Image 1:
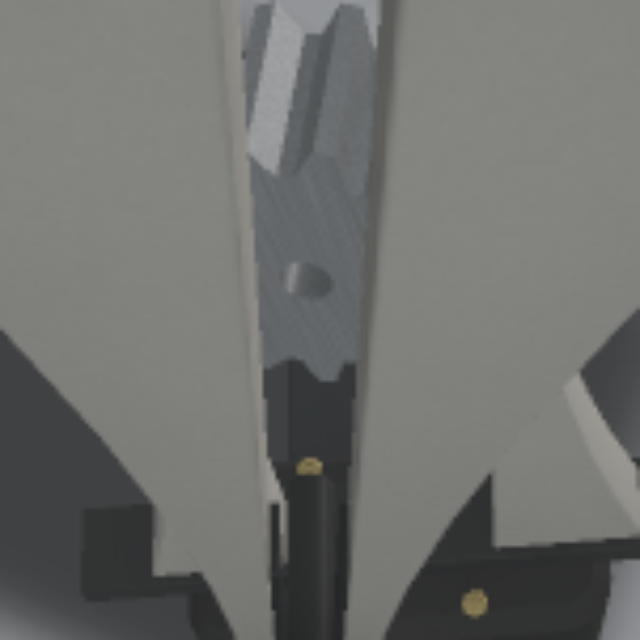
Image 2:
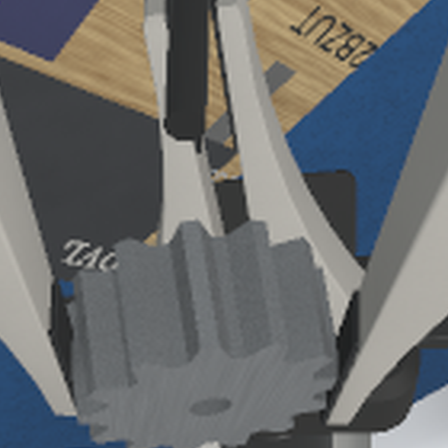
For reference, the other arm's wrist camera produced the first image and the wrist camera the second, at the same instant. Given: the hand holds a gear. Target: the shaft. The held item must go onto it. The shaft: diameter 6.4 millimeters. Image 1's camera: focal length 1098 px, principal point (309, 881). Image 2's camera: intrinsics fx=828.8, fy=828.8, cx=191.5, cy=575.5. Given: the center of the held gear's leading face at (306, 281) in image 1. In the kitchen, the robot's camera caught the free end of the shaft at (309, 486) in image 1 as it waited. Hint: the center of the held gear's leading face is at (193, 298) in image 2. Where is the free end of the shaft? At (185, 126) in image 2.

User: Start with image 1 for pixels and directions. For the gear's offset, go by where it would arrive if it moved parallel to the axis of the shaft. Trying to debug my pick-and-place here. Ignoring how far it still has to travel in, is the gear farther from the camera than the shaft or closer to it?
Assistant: Closer

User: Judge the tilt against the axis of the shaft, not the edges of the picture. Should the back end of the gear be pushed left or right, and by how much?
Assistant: Left, 10°

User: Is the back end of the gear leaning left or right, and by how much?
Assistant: Right, 10°

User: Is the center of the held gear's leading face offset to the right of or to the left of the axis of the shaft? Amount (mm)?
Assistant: Left, 0.3 mm

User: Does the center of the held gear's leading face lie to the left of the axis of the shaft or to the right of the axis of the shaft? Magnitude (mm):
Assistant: Left, 0.3 mm

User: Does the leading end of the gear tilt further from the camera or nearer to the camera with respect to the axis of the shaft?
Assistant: Further

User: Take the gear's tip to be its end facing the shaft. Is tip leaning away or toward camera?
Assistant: away
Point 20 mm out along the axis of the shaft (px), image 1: (308, 353)
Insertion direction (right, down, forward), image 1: [0.00, 0.98, -0.18]
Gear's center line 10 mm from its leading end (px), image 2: (202, 356)
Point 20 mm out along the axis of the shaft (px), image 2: (180, 247)
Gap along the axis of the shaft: 20.4 mm
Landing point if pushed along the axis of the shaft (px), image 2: (197, 185)
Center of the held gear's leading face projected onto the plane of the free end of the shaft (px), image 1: (306, 427)

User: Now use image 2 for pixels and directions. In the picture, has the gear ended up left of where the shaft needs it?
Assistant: No

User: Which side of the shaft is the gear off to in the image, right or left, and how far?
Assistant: Right, 2.3 mm
